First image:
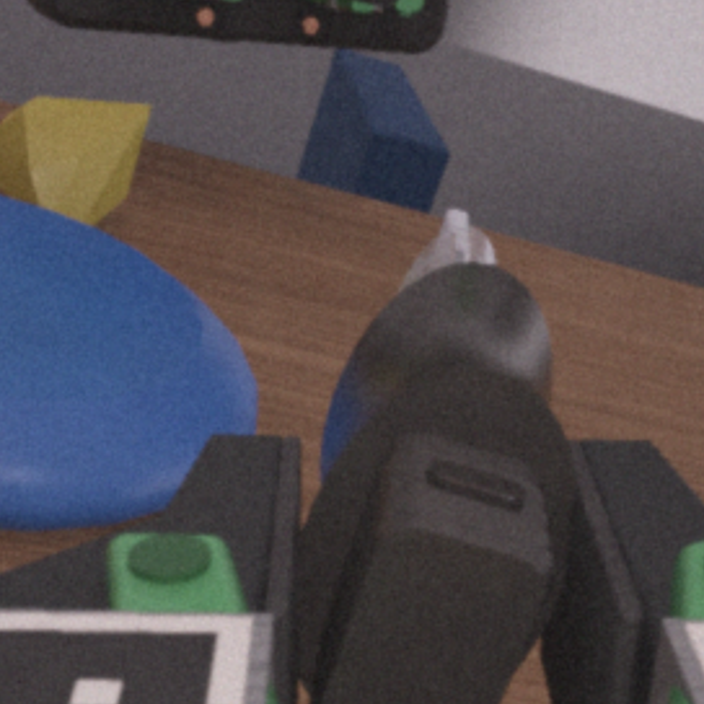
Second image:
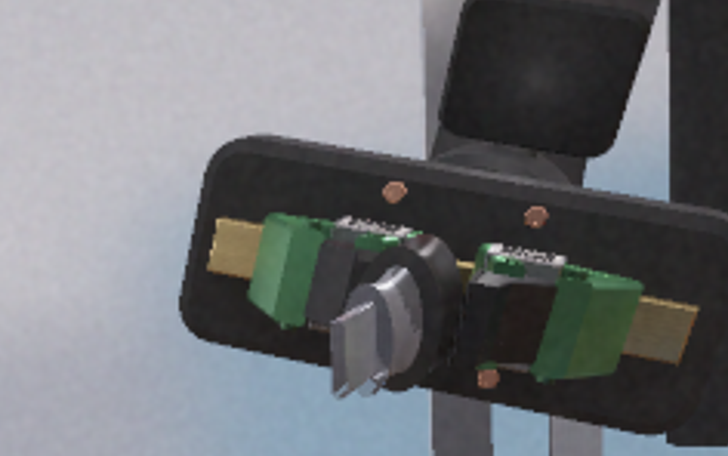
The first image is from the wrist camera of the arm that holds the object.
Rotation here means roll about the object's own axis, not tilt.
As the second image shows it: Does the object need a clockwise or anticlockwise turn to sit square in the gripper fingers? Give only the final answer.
Clockwise
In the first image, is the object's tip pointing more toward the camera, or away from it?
Away
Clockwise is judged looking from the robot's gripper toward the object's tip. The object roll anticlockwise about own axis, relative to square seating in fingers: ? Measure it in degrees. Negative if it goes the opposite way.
-16
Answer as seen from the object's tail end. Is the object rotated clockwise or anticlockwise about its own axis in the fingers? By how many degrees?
Clockwise, 16°
